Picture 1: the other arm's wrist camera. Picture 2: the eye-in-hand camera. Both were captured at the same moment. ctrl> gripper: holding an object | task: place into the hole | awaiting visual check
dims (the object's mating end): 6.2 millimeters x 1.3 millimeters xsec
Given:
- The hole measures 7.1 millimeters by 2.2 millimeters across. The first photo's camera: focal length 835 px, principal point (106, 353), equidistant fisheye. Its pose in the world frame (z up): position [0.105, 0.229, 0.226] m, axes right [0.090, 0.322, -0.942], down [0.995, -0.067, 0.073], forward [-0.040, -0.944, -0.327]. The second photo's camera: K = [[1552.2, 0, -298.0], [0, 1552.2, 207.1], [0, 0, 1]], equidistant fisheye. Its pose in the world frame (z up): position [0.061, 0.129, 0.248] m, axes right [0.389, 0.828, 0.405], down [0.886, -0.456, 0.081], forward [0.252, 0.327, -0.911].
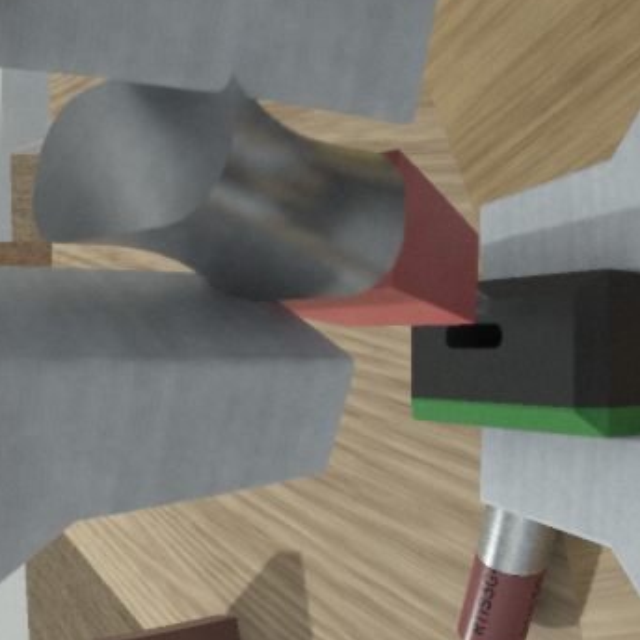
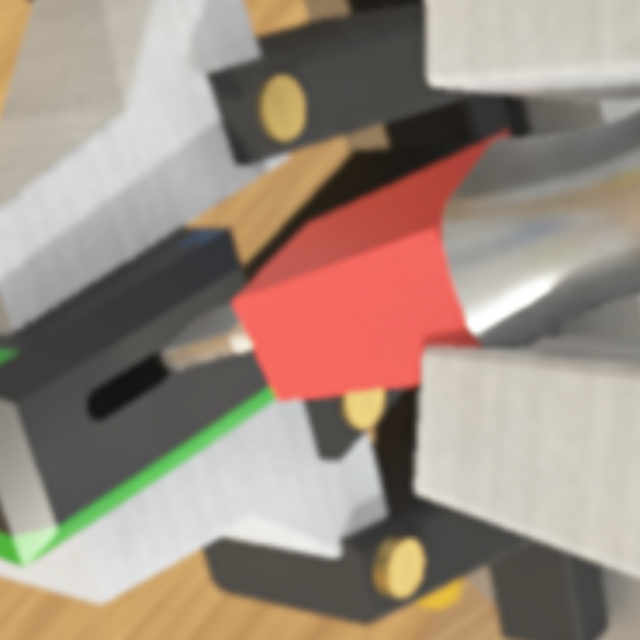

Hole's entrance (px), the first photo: (472, 336)
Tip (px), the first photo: (460, 307)
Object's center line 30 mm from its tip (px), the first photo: (207, 187)
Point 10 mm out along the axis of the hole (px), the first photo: (384, 334)
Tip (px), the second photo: (184, 341)
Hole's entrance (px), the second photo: (129, 386)
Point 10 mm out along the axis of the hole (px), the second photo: (237, 403)
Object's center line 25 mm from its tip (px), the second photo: (554, 228)
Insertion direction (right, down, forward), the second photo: [-0.39, -0.01, 0.92]
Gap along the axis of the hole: 4 mm
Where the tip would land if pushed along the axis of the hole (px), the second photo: (146, 337)
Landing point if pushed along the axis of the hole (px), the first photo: (491, 308)
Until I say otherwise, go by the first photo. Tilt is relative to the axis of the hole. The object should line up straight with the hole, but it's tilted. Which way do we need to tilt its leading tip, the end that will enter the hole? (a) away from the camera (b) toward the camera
b
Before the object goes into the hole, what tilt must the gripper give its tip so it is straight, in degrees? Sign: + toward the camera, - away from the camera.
+18°
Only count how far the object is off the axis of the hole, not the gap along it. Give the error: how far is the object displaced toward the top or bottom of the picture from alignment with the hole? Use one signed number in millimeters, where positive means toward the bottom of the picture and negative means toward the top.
-2 mm
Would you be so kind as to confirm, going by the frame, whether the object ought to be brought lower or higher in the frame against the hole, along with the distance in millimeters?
Lower, 2 mm
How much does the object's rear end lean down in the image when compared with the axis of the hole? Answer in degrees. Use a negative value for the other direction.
-11
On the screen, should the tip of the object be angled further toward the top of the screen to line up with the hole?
Yes
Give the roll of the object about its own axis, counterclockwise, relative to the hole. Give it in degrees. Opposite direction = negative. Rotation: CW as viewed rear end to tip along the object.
2
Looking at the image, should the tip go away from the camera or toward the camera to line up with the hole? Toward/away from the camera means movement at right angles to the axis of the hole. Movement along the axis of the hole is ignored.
Away
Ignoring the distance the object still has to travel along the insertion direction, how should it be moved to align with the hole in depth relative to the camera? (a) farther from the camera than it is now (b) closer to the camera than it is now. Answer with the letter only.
a
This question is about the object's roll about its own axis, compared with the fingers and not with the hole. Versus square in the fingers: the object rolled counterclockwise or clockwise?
Counterclockwise
